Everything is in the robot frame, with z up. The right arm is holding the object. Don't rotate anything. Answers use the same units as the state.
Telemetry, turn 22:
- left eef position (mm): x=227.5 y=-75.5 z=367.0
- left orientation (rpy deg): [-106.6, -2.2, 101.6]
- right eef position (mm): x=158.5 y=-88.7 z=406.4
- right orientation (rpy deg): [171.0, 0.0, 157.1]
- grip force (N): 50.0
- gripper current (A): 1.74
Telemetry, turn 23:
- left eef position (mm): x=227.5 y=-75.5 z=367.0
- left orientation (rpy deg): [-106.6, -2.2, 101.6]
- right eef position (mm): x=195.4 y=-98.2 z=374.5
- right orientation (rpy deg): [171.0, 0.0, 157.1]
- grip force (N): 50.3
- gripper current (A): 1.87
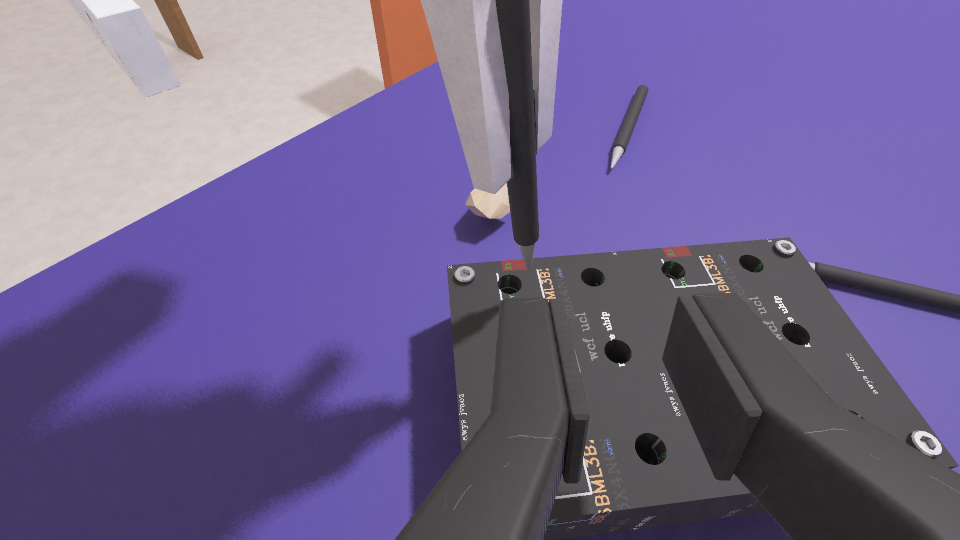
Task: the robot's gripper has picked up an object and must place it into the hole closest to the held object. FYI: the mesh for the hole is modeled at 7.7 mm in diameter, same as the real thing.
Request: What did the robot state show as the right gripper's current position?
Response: x=195.4 y=-98.2 z=374.5
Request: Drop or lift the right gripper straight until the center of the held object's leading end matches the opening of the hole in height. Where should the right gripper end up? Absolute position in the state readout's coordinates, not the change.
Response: x=195.4 y=-98.2 z=362.3
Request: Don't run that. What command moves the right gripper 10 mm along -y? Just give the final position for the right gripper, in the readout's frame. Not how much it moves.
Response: x=195.4 y=-108.2 z=374.5
